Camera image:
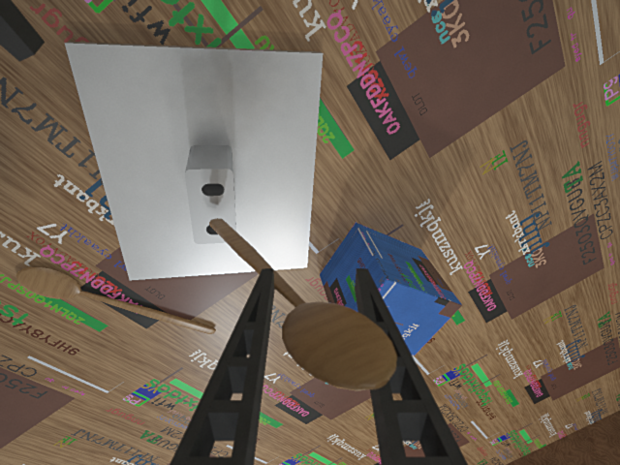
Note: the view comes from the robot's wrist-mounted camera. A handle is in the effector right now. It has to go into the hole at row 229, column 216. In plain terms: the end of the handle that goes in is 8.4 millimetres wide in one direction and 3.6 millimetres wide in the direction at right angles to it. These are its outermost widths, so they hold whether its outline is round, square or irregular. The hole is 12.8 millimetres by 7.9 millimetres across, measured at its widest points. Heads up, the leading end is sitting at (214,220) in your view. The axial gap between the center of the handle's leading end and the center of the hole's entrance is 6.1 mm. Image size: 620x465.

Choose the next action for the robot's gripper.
Tilt the handle's tail end 15° left and 17° to the far side, pivoting on its leading end. Twist it 3° clockwise, as seen from its tail end. Shift the handle 10.1 mm to the far side. Then push it straight in.

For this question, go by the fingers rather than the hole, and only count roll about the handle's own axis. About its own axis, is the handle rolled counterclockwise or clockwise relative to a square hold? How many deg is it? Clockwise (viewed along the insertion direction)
Counterclockwise, 5°
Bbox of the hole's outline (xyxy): [206, 223, 227, 234]
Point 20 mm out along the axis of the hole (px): (216,248)
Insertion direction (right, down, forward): [-0.19, -0.55, 0.81]
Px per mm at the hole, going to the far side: 1.4
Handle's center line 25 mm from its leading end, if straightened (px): (213,245)
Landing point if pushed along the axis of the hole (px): (214,215)
